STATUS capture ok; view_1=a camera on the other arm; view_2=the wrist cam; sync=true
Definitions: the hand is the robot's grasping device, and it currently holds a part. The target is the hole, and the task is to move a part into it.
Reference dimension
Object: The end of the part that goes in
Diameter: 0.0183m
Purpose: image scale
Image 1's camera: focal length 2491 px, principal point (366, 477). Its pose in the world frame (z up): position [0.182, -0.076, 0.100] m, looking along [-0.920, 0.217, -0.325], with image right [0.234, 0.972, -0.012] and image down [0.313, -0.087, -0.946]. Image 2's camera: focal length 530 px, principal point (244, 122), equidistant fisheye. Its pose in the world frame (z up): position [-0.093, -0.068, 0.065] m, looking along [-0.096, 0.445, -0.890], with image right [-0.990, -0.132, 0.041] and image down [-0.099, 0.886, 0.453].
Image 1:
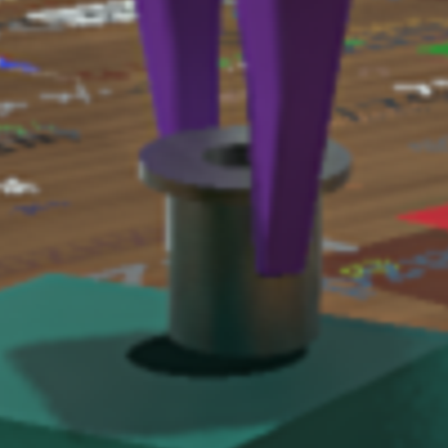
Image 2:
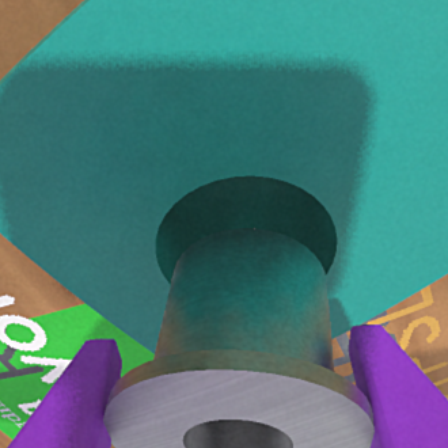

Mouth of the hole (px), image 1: (217, 352)
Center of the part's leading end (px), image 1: (244, 328)
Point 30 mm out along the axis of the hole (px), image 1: (209, 102)
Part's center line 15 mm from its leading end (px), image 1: (244, 208)
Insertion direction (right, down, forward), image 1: [0.01, 0.95, 0.32]
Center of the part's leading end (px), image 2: (249, 287)
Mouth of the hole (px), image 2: (246, 252)
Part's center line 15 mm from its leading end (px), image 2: (241, 391)
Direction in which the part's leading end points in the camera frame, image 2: [0.06, -0.45, 0.89]
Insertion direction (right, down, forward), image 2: [-0.04, -0.45, 0.89]
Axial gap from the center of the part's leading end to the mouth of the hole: 2 mm
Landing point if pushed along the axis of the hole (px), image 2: (248, 273)
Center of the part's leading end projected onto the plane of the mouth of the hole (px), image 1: (244, 348)

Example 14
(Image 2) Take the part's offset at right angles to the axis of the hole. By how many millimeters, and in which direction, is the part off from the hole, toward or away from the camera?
4 mm away from the camera

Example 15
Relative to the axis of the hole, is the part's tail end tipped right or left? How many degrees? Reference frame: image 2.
6° left
